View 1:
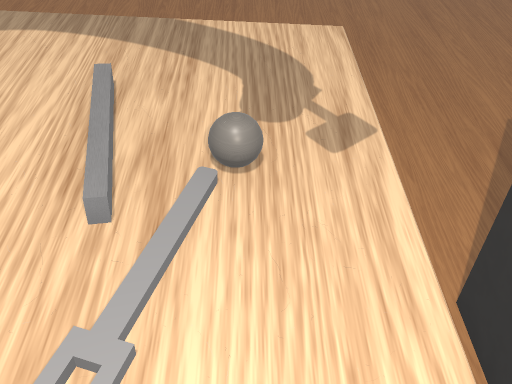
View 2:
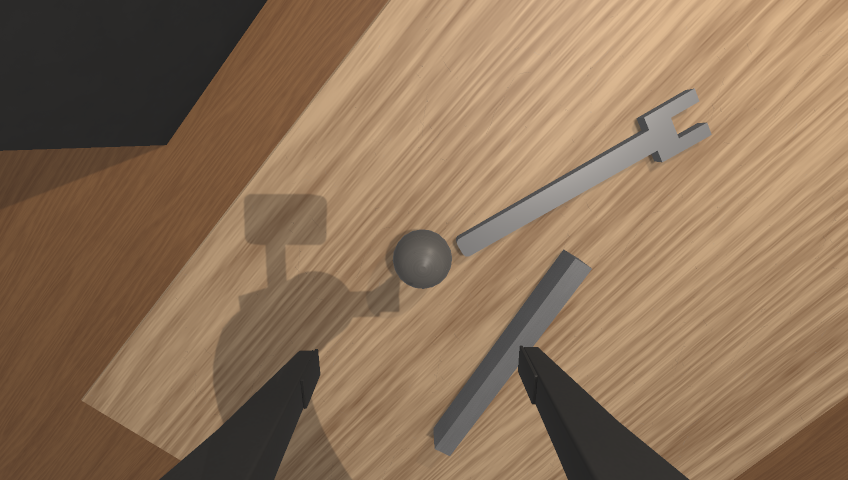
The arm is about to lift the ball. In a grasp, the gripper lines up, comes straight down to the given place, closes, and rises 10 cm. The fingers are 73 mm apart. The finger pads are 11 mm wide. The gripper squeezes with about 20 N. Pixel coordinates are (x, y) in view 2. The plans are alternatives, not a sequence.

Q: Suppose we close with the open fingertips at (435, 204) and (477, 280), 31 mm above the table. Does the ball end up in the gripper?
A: No

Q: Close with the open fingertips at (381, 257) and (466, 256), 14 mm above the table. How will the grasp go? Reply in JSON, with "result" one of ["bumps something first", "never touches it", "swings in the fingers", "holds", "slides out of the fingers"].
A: {"result": "holds"}

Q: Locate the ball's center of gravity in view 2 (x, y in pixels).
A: (422, 258)

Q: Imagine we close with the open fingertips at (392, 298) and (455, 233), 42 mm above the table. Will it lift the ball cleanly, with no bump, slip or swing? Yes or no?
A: No

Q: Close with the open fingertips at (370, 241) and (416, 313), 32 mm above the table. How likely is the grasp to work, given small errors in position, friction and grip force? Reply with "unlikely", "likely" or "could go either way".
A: unlikely

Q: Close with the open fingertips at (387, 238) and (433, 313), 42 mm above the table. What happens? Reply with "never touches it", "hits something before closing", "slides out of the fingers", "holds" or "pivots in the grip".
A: slides out of the fingers

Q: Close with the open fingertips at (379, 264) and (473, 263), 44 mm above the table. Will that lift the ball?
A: No

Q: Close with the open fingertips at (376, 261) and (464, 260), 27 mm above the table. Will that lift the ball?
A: Yes

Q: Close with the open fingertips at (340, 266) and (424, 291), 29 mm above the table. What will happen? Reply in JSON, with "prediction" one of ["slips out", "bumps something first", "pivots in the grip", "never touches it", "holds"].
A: {"prediction": "bumps something first"}
